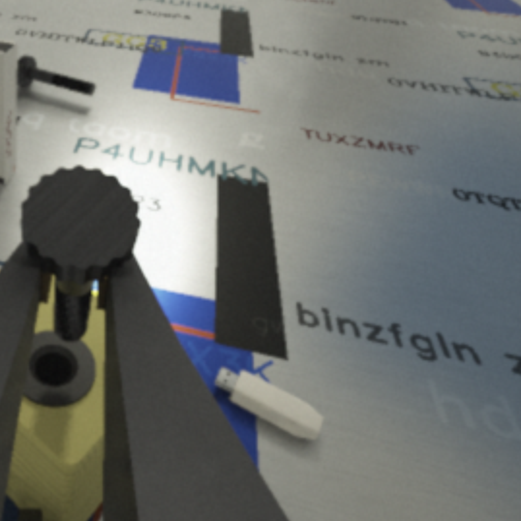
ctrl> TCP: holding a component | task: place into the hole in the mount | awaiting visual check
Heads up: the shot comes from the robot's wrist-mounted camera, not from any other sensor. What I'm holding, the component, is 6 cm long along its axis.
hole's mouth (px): [53, 365]
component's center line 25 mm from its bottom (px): [73, 288]
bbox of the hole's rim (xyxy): [34, 348, 72, 381]
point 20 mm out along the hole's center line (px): [56, 319]
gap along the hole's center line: 12.5 mm
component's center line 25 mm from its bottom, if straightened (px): [75, 262]
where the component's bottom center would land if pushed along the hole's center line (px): [67, 353]
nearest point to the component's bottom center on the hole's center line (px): [55, 337]
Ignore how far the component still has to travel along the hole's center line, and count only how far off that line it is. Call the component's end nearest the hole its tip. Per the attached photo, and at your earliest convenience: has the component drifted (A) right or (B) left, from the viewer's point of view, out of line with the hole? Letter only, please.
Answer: A
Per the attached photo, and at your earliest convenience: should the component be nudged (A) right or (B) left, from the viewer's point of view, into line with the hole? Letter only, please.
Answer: B
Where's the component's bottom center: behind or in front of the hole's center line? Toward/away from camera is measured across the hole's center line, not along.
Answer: behind
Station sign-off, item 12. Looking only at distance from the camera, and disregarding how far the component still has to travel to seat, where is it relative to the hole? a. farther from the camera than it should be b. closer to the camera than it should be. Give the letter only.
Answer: a
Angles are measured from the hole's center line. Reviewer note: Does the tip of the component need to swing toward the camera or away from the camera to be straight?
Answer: The tip needs to swing 18.3° toward the camera.
